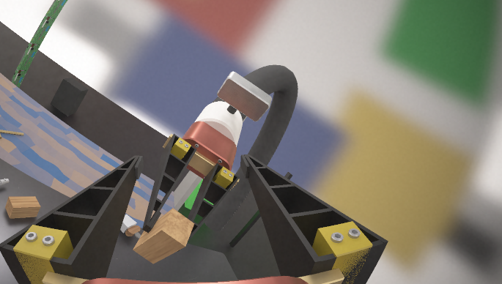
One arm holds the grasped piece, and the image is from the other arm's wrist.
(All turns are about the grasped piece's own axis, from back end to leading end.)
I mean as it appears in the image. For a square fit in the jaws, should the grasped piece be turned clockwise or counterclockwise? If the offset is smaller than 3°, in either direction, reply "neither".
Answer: counterclockwise
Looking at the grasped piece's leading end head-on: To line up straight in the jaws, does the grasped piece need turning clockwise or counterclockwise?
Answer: counterclockwise
